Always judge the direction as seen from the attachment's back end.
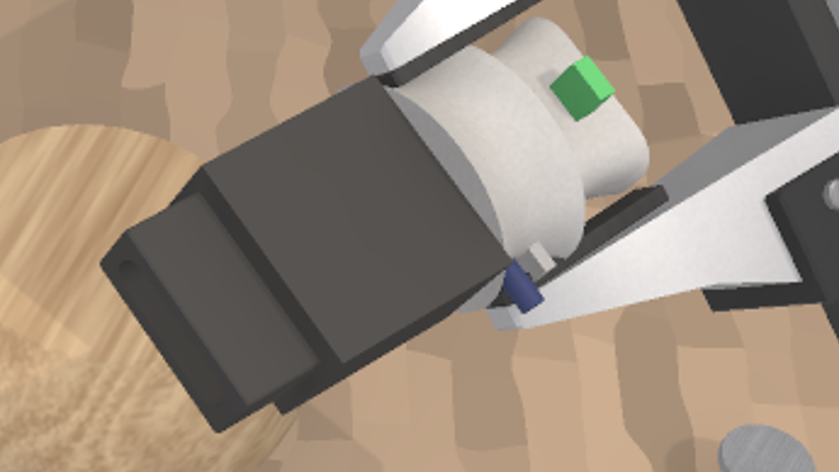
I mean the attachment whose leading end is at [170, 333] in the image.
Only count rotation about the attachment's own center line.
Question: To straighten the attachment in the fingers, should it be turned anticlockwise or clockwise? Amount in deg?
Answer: Anticlockwise, 20°
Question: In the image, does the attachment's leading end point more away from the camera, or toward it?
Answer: Toward
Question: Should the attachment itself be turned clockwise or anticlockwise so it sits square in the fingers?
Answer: Anticlockwise
